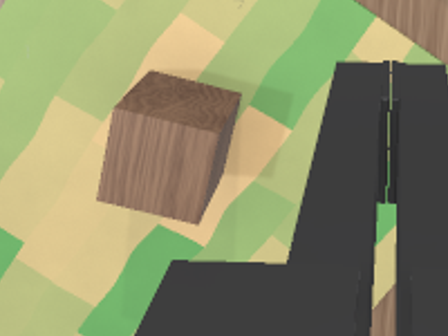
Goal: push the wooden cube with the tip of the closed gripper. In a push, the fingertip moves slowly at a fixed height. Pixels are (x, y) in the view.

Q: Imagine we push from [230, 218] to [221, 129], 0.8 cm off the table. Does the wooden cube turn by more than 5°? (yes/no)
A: yes
